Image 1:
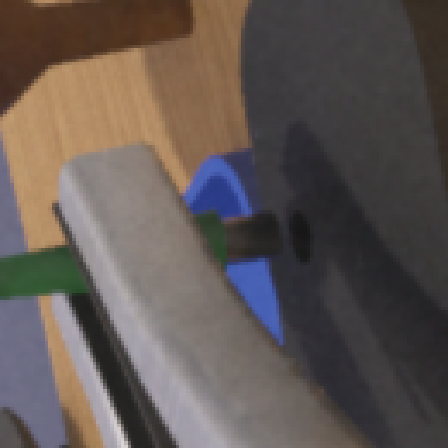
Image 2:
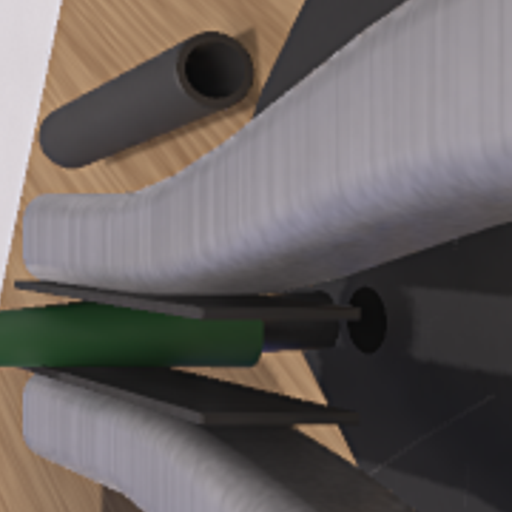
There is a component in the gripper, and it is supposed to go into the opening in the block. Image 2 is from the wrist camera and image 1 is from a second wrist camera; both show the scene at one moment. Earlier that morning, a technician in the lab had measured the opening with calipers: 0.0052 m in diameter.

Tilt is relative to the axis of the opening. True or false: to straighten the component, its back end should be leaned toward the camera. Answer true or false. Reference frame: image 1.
true
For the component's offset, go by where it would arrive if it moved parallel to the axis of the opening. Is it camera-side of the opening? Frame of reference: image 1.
No.
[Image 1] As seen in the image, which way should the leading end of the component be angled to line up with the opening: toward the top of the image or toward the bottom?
top
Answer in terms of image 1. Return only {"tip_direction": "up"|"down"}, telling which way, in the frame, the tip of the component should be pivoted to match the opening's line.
{"tip_direction": "up"}
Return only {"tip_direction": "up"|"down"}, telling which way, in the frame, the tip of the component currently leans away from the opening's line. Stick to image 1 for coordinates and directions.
{"tip_direction": "down"}
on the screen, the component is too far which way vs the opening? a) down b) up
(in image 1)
b
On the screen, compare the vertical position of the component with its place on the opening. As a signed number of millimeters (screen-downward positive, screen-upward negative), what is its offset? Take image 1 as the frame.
-1 mm
